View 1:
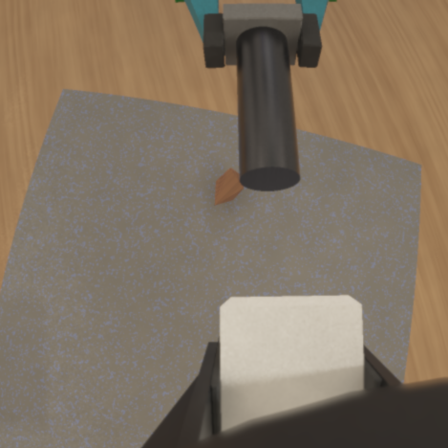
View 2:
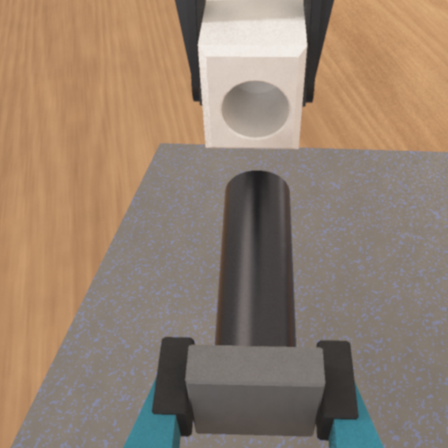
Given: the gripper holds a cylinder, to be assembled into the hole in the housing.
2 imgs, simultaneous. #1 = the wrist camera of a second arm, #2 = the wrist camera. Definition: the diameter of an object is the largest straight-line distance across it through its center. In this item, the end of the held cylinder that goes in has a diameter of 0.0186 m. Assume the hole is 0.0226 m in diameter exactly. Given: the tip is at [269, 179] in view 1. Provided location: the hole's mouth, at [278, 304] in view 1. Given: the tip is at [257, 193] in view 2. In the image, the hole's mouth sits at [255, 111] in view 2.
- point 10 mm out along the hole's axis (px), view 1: [278, 269]
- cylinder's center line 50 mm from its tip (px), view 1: [262, 54]
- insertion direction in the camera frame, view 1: [0.01, 0.99, -0.13]
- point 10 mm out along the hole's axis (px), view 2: [254, 129]
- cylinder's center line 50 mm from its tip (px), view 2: [255, 352]
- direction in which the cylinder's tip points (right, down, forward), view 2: [0.03, -0.75, 0.67]
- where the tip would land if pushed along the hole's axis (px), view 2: [259, 115]
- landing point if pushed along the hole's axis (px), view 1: [273, 305]
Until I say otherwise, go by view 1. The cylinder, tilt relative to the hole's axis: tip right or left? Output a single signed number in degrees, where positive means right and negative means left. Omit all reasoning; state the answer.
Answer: 1
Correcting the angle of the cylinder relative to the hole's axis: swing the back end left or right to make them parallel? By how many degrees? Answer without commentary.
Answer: right, 1°
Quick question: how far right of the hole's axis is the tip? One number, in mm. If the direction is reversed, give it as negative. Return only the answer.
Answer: -1.5
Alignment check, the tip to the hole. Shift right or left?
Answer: right
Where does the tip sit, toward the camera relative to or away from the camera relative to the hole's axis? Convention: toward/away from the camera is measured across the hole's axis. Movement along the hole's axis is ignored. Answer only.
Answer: away
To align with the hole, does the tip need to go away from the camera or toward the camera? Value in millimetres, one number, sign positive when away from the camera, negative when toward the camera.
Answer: -1.3
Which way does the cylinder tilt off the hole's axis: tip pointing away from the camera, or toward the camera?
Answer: toward
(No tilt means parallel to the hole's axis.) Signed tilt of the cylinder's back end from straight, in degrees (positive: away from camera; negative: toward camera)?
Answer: +2°
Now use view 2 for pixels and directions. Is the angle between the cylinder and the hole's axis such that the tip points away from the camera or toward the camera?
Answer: toward
